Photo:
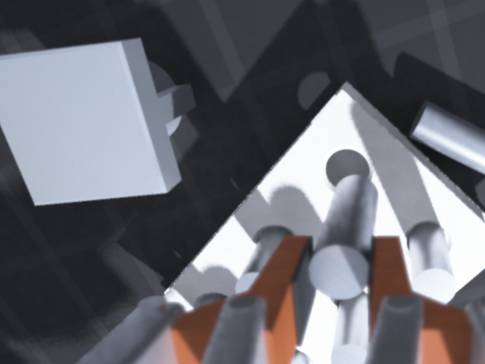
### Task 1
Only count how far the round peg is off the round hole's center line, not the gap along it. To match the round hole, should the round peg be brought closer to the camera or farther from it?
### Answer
Farther

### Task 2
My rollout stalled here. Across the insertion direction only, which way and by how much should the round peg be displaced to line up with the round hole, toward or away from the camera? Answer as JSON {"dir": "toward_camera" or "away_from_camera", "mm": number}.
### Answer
{"dir": "away_from_camera", "mm": 1.0}

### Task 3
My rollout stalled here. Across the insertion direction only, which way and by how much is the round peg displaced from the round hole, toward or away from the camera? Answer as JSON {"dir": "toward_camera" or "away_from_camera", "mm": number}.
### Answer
{"dir": "toward_camera", "mm": 1.0}

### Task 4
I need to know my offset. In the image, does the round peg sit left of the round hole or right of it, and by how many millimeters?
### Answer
Right of it, 4.6 mm

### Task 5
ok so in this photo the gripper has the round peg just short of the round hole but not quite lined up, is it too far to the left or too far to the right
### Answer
too far to the right
